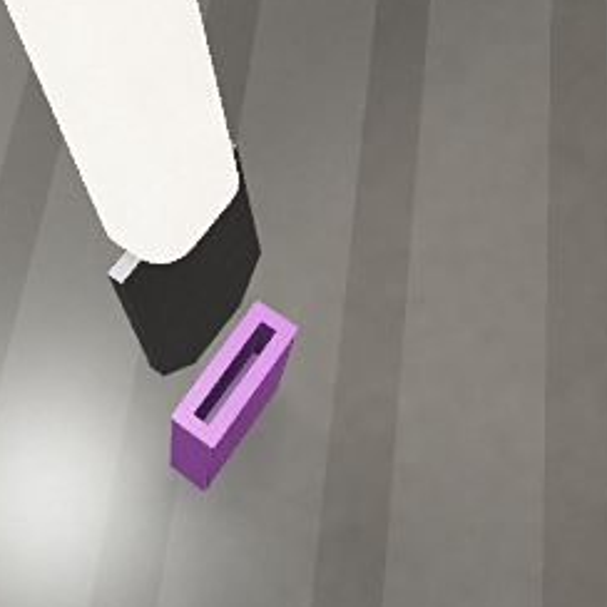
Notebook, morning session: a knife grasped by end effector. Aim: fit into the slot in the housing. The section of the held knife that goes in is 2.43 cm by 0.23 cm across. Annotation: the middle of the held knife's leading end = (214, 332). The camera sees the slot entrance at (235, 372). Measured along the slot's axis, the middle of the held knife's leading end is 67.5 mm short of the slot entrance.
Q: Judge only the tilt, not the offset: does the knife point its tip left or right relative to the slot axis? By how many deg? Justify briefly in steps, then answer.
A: Tip at (214, 332)
50 mm back along its center line: (154, 151)
If it were straight, that would be at (235, 188)
The difference has a component of 87.7 px left
At about 8.66 px/mm, that's 87.7 / 8.66 = 10.1 mm
Its back end leans asin(10.1 / 50) = 12° that way, so its tip points right
Answer: 12° right
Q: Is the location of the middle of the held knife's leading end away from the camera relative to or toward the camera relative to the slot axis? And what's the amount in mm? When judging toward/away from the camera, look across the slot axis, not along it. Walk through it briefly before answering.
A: Tip at (214, 332), slot at (235, 372)
Gap along the axis ≈ 67.5 mm
Pushed straight in, it lands at (199, 439)
Its miss has a component of 73.9 px toward the camera
Scale that way ≈ 4.66 px/mm
Offset = 73.9 / 4.66 = 15.9 mm
Answer: 15.9 mm toward
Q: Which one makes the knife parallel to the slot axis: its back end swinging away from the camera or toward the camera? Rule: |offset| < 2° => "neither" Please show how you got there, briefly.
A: Tip at (214, 332)
50 mm back along its center line: (154, 151)
If it were straight, that would be at (235, 188)
The difference has a component of 25.9 px away from the camera
At about 7.61 px/mm, that's 25.9 / 7.61 = 3.4 mm
Its back end leans asin(3.4 / 50) = 4° that way, so its tip points toward the camera
Answer: toward
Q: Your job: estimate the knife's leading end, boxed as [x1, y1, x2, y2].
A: [189, 302, 240, 363]
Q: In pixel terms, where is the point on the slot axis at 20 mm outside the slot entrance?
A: (242, 342)
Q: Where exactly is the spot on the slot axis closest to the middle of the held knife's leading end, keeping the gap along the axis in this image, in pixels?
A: (262, 246)
